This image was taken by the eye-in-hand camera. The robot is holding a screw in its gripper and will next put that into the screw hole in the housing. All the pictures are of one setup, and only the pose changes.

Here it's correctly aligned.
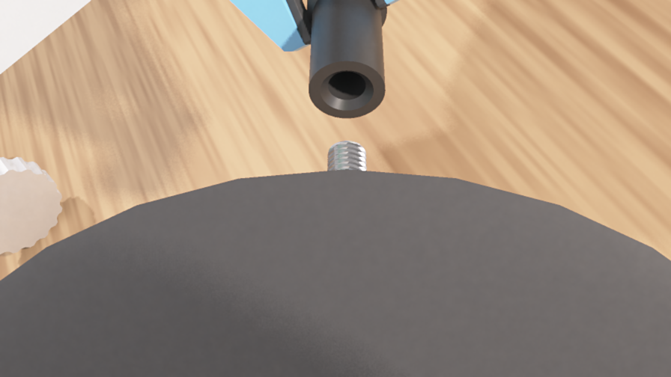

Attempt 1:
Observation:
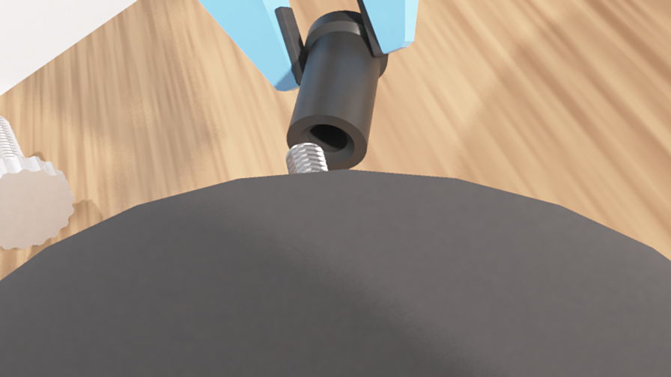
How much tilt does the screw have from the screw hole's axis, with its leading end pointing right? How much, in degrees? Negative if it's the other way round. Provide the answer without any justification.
-20
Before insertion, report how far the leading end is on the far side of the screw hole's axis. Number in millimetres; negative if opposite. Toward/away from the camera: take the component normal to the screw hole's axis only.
-0.6
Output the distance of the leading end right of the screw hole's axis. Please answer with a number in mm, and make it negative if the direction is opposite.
-4.0
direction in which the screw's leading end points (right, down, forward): [-0.21, -0.76, 0.62]
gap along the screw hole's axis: 4.8 mm

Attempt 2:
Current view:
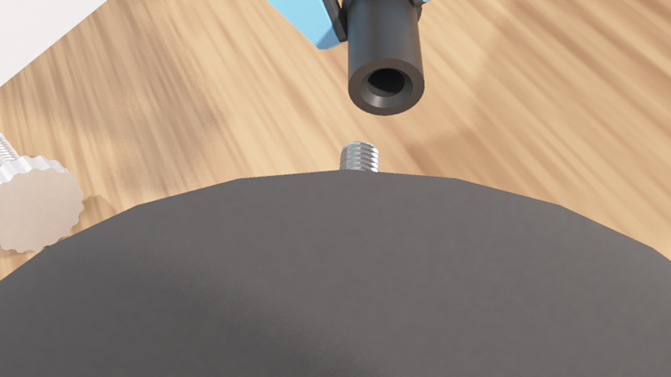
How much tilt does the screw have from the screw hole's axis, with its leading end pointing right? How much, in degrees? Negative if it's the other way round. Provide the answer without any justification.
4
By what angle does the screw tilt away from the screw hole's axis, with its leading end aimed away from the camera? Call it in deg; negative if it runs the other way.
0
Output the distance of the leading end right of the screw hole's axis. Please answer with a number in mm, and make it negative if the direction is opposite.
-6.0
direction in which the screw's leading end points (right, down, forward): [0.08, -0.77, 0.63]
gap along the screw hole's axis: 19.4 mm

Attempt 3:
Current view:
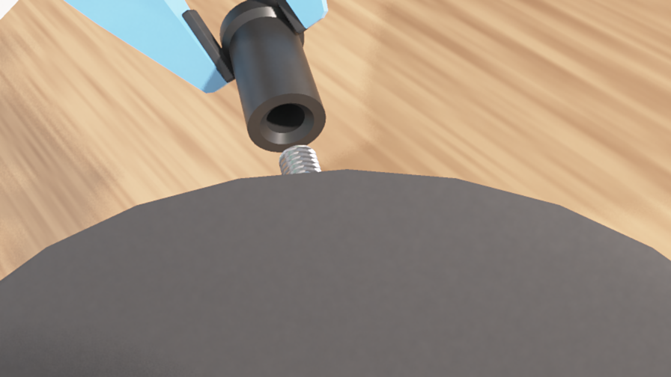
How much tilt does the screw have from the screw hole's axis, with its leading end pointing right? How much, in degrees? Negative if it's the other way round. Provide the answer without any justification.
0
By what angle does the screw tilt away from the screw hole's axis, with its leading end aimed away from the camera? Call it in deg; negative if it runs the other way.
0
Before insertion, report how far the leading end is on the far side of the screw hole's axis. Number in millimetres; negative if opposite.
0.0
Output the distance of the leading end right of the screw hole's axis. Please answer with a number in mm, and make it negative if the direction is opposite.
0.0
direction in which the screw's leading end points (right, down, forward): [-0.24, -0.74, 0.63]
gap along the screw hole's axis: 10.1 mm

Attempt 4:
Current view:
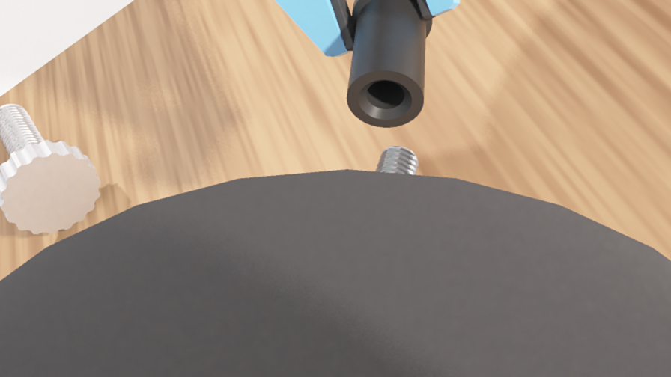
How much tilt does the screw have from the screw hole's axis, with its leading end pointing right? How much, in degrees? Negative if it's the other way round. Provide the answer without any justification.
10
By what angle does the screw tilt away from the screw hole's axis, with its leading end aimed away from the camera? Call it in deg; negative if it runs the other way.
1
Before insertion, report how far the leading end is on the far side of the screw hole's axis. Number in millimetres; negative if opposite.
-0.2
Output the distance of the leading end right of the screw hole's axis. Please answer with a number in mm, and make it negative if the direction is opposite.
4.0
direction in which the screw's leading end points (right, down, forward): [0.28, -0.73, 0.62]
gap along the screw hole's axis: 17.3 mm

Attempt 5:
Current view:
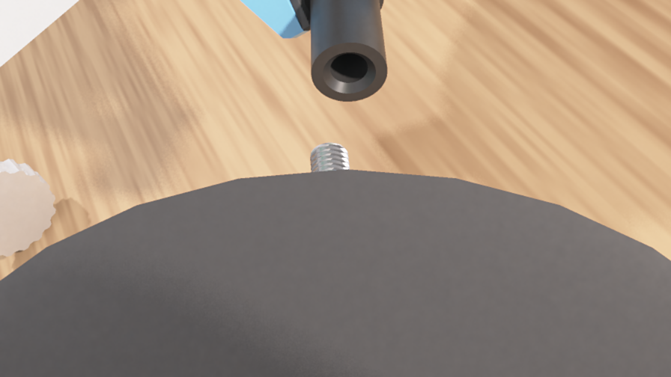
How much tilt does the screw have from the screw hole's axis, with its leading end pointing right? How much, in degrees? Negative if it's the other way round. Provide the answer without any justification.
-3
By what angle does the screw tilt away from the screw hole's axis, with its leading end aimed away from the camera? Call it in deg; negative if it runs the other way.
0
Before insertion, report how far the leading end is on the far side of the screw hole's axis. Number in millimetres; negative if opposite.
2.6
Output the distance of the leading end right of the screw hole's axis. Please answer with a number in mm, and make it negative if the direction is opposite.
-5.2
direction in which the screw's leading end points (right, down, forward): [-0.08, -0.76, 0.64]
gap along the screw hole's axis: 21.8 mm
